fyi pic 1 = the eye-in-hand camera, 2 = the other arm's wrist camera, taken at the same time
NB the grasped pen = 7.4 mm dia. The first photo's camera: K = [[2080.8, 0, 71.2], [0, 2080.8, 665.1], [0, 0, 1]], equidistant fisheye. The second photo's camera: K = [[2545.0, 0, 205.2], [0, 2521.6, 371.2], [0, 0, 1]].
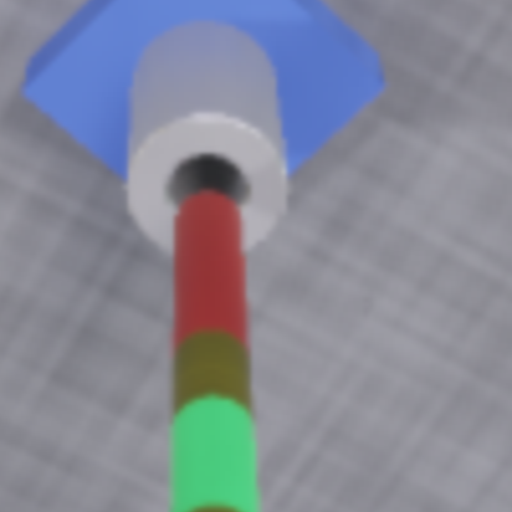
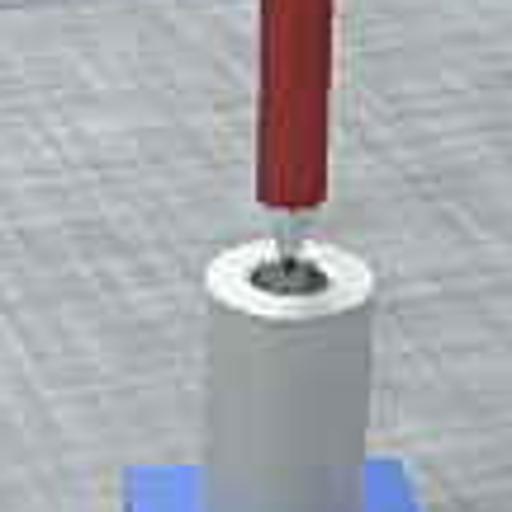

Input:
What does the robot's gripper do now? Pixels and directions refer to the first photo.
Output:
It's lined up and straight, so push it straight in.
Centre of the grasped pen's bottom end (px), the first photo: x=207, y=190
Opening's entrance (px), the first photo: x=207, y=190
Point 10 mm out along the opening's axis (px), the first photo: x=208, y=227
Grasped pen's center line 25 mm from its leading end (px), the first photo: x=209, y=286
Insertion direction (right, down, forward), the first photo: [0.04, -0.60, 0.80]
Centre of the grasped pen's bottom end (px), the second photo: x=288, y=273
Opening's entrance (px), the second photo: x=290, y=275
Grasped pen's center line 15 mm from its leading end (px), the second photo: x=292, y=143
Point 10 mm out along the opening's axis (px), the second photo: x=293, y=189
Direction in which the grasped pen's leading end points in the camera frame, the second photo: [-0.01, 0.88, 0.48]
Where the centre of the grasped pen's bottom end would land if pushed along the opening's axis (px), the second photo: x=288, y=275
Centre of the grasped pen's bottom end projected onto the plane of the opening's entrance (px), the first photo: x=207, y=189

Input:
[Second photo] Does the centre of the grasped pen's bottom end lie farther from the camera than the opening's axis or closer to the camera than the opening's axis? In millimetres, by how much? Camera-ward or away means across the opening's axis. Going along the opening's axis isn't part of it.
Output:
0 mm
